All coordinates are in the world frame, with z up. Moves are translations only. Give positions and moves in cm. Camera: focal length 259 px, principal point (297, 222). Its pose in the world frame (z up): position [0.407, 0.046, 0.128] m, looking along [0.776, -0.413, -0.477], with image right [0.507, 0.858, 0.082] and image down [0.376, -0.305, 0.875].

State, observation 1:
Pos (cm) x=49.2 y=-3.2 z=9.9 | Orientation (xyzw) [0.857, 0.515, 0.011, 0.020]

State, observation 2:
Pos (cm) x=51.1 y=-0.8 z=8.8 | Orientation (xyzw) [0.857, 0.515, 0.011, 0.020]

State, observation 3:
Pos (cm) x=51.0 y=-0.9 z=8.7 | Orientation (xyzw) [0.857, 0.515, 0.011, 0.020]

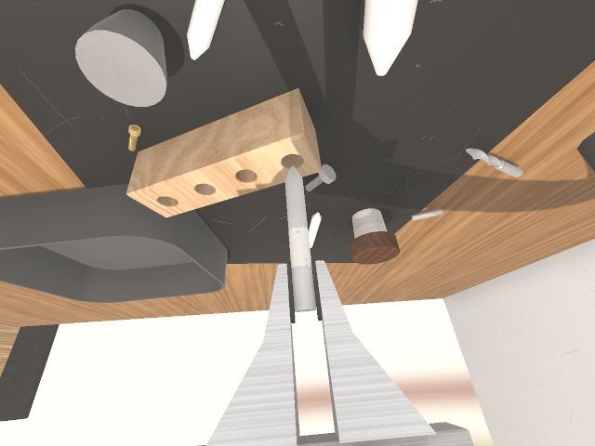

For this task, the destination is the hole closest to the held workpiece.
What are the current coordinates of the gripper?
x=51.0 y=-0.9 z=8.7
